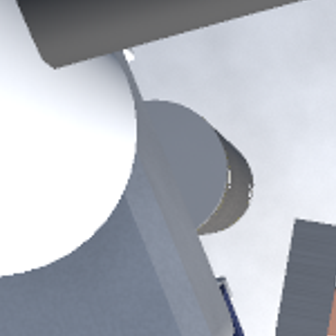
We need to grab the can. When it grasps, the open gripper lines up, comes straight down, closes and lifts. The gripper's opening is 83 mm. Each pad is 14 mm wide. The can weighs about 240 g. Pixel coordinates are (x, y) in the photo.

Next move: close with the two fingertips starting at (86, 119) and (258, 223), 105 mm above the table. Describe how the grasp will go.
It's held firmly, and lifts cleanly.
